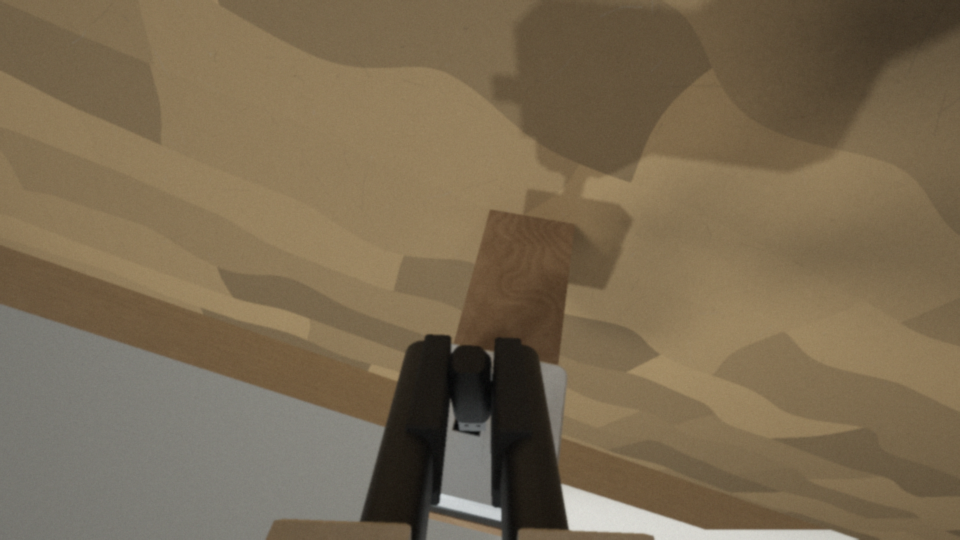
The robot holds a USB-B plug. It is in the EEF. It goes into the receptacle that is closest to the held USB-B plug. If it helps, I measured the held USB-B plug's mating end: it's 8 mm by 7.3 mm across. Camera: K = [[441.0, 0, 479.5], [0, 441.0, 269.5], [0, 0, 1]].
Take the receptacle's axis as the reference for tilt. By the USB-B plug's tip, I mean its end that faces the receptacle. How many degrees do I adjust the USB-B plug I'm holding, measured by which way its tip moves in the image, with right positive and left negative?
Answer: -2°
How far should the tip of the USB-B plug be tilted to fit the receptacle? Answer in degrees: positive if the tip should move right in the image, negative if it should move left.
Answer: -2°
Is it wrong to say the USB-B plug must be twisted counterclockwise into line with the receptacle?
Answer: Yes
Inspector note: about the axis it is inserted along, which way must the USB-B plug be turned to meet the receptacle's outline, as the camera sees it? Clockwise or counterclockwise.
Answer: clockwise
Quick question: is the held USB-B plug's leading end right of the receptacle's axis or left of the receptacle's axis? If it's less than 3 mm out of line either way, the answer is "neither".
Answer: neither
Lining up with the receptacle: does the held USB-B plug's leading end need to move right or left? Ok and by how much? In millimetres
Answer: Left, 1.5 mm
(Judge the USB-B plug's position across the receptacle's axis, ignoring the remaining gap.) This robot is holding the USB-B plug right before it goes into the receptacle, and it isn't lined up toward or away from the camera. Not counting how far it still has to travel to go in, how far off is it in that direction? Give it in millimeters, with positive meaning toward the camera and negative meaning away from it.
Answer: +0.6 mm
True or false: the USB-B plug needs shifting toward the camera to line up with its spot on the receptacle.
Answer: False
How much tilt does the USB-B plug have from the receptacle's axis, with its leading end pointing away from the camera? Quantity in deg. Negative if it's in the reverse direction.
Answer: 0
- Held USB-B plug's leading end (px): [473, 419]
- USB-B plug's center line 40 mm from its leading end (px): [469, 367]
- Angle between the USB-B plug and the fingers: 62°
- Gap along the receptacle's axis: 3.7 mm
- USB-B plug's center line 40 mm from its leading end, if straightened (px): [475, 368]
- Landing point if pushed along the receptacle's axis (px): [473, 422]
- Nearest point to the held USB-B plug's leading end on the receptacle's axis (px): [468, 417]
